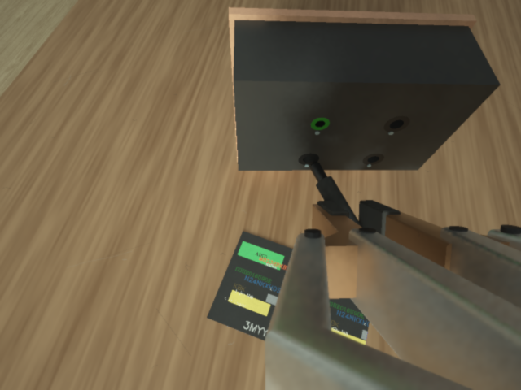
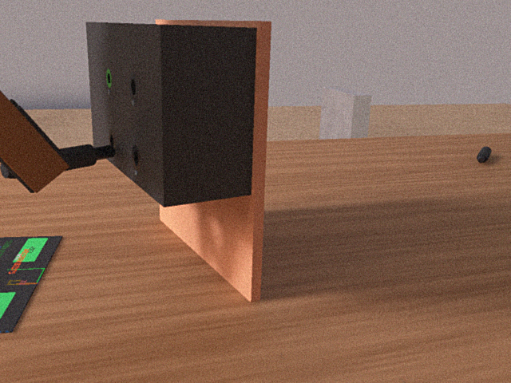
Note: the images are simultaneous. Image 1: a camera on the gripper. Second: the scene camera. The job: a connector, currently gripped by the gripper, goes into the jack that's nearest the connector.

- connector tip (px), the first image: (313, 164)
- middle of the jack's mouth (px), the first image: (308, 159)
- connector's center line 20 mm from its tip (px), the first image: (332, 196)
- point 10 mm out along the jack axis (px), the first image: (310, 176)
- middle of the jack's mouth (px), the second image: (112, 141)
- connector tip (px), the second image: (112, 150)
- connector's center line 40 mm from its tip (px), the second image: (22, 167)
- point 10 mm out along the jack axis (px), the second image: (88, 143)
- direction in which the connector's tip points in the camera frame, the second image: [0.63, -0.21, 0.75]
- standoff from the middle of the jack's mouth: 1 mm
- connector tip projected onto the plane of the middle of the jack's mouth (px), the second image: (114, 150)
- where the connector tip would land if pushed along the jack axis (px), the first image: (313, 163)
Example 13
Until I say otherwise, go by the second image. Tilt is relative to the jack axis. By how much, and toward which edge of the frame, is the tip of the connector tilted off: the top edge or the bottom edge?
4° toward the top edge
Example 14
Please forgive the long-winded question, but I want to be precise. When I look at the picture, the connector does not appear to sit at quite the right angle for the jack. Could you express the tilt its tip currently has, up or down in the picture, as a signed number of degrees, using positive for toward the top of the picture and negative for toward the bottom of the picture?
+4°
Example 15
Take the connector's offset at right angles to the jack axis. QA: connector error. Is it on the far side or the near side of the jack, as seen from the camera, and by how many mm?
Near side, 2 mm
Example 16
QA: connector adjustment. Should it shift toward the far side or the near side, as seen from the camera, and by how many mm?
Far side, 2 mm
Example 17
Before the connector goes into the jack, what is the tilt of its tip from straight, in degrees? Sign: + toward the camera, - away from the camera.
-21°
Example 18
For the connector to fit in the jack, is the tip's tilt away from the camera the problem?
Yes
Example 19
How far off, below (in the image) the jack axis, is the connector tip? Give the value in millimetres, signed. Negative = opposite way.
4
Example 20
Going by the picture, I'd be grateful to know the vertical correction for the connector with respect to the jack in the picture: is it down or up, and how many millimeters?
Up, 4 mm
